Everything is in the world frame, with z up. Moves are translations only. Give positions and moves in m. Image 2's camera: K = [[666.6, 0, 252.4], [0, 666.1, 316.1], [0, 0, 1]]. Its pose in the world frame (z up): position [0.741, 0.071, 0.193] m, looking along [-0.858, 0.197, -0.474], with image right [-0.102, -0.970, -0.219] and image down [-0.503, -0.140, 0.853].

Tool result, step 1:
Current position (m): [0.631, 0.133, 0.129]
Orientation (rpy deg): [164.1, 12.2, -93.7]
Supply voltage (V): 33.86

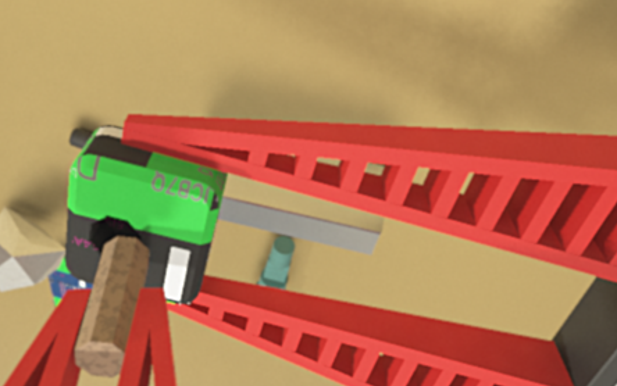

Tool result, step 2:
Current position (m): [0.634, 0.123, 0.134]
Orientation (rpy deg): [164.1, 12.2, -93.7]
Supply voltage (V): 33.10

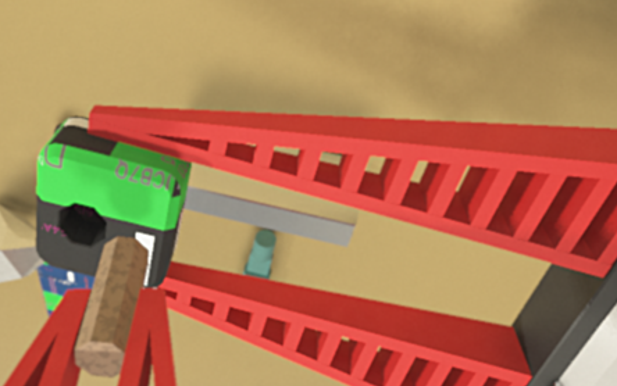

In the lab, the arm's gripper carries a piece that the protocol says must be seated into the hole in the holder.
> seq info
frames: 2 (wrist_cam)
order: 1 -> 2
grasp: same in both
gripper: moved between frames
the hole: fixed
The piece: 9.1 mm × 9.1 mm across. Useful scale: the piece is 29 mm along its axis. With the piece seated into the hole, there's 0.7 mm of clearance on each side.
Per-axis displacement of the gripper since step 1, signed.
[0.003, -0.010, 0.005]
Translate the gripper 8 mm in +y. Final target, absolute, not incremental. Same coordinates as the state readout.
[0.634, 0.131, 0.134]
